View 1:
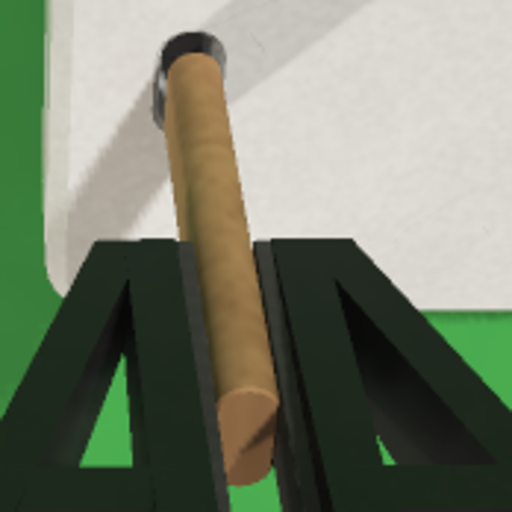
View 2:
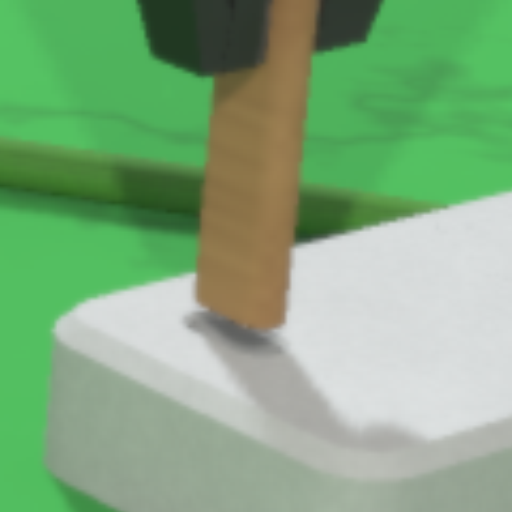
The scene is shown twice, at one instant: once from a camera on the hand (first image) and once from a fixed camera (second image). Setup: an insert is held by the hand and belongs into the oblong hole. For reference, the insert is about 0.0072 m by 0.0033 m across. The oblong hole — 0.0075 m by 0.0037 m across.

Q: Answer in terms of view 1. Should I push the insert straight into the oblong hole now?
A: Yes. It's lined up and straight, so guide it straight in.
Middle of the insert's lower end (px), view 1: (191, 98)
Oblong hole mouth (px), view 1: (188, 85)
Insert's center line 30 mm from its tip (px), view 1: (242, 428)
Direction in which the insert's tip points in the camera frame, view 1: [0.02, -0.64, 0.77]
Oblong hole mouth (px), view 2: (236, 333)
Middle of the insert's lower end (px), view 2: (239, 311)
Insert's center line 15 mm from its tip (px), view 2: (260, 92)
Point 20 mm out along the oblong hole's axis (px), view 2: (264, 40)
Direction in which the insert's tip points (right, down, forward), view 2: [-0.05, 0.93, 0.37]
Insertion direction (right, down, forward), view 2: [-0.05, 0.93, 0.37]
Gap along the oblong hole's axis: 1.5 mm
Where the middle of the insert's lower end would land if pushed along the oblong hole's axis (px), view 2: (237, 332)
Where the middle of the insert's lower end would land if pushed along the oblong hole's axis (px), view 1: (189, 85)
